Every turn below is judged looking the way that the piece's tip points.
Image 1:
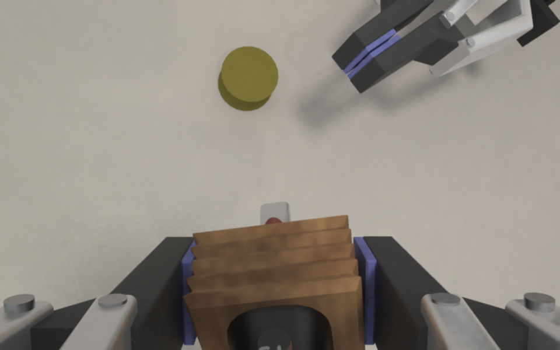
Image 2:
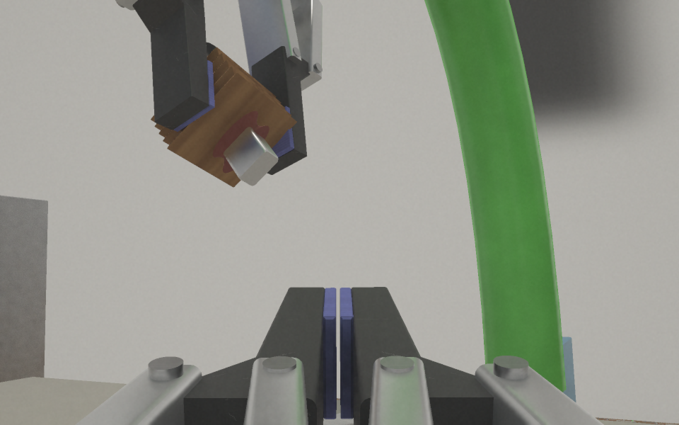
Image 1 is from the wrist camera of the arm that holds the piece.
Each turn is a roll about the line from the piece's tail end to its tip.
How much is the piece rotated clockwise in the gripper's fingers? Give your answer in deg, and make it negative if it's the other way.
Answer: -8

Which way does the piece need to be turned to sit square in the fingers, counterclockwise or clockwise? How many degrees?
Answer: clockwise, 8°
